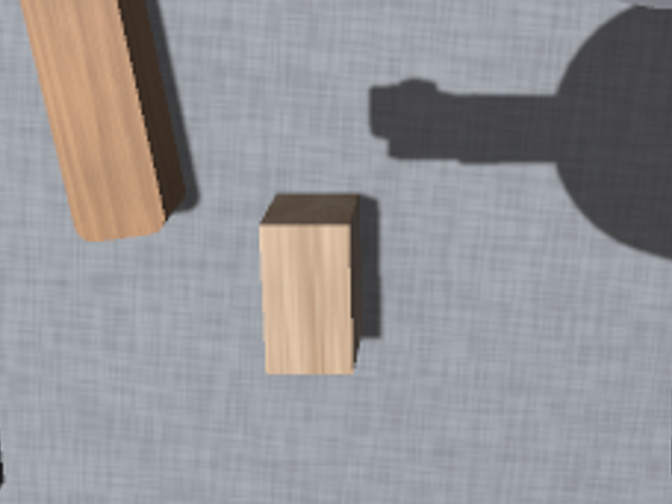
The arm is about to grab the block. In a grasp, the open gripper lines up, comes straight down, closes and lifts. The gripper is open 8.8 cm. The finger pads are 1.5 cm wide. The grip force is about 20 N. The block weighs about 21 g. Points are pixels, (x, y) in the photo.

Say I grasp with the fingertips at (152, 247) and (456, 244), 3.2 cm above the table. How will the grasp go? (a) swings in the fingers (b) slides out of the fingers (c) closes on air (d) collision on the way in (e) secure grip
c
